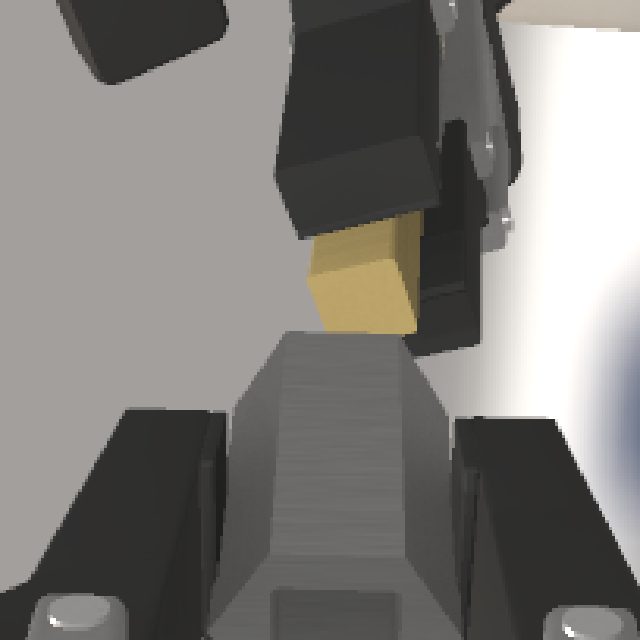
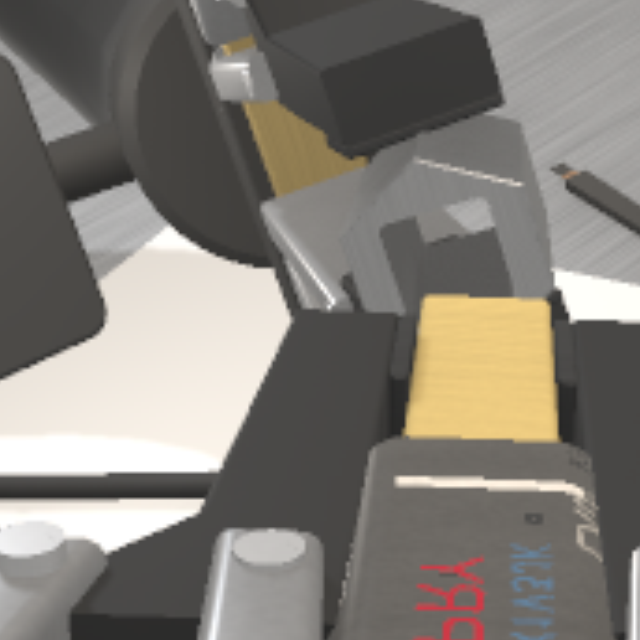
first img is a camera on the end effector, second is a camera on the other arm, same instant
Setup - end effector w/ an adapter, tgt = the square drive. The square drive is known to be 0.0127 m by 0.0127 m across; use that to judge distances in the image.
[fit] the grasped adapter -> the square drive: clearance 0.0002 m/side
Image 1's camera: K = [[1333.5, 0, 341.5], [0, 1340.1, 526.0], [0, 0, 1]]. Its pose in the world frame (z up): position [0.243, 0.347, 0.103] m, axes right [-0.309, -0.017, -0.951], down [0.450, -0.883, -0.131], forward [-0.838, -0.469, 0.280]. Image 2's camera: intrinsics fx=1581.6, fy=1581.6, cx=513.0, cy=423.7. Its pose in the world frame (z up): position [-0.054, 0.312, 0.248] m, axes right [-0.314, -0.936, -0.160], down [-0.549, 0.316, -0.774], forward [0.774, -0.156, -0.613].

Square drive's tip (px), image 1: [362, 305]
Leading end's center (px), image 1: [340, 408]
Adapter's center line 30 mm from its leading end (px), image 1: [336, 585]
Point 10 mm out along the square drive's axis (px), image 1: [359, 348]
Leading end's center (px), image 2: [447, 263]
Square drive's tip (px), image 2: [484, 356]
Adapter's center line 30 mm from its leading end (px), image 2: [454, 202]
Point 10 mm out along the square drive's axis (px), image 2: [485, 321]
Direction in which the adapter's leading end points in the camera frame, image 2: [0.01, 0.37, -0.93]
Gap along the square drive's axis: 28 mm
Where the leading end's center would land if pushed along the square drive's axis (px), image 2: [438, 356]
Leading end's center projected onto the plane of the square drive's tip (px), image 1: [354, 277]
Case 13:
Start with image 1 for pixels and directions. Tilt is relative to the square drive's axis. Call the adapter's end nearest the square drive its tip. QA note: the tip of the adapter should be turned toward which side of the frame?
Right
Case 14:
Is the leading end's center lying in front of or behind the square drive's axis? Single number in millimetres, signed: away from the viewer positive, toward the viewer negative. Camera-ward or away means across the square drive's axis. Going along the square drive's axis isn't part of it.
-4
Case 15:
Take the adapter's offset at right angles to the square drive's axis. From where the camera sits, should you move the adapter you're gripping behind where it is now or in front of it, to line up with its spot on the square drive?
Behind
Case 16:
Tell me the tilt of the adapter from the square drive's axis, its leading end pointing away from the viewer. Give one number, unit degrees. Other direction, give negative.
1
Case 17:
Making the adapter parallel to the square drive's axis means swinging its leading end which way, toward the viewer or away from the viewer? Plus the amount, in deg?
Toward, 1 deg
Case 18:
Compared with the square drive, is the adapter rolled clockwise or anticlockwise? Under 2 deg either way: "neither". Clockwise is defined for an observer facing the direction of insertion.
Clockwise
